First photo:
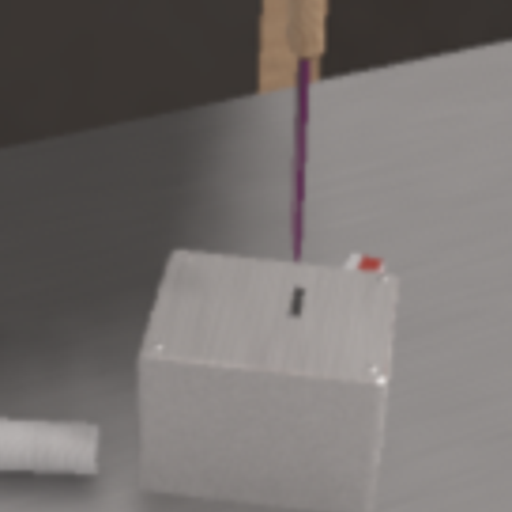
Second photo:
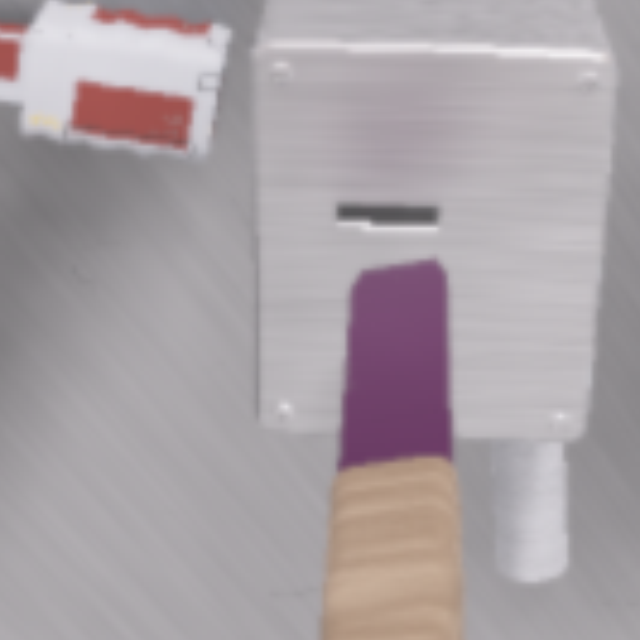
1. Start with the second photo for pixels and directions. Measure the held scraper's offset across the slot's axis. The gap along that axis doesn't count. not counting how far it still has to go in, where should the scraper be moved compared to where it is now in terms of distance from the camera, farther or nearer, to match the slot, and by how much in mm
nearer, 1.5 mm
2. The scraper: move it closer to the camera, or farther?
Closer
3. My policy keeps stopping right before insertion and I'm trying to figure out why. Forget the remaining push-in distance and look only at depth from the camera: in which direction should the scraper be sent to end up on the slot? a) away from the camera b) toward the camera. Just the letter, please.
b
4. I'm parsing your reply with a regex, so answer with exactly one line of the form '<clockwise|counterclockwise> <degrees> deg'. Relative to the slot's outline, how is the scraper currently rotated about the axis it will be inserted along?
counterclockwise 12 deg
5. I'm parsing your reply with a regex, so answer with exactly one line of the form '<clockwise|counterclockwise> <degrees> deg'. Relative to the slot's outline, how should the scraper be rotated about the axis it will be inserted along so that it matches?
clockwise 12 deg
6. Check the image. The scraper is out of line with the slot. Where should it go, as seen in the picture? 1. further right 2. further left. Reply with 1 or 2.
2
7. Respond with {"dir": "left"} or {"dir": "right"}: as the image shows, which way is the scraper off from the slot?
{"dir": "right"}
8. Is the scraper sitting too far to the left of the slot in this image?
No
